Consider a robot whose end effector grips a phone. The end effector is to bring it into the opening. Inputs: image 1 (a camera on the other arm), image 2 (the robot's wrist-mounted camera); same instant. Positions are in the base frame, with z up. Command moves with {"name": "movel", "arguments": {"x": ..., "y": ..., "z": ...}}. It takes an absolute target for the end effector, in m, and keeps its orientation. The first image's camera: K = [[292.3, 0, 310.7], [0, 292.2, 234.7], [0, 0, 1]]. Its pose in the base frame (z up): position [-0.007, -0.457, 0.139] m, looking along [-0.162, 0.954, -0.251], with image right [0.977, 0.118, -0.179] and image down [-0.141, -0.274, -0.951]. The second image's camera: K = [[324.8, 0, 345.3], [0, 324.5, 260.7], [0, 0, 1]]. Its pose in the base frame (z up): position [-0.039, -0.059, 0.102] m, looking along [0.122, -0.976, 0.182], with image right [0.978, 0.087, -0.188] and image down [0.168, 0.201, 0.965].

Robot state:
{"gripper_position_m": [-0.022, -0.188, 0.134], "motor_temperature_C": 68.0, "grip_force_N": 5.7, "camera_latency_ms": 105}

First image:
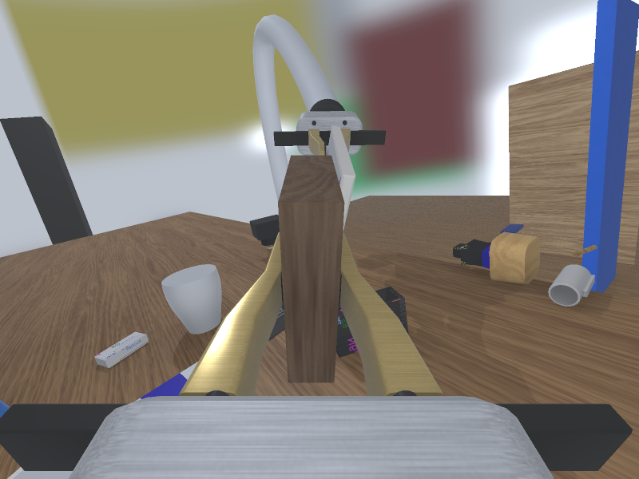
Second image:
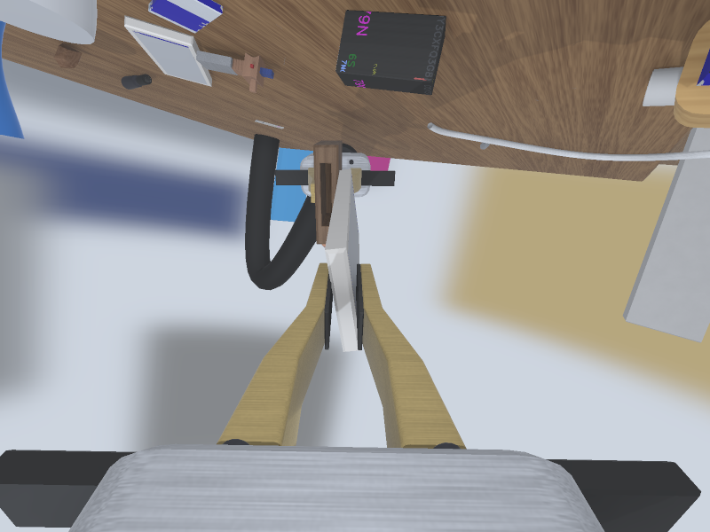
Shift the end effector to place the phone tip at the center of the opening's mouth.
{"name": "movel", "arguments": {"x": -0.038, "y": -0.215, "z": 0.132}}
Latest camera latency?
105 ms
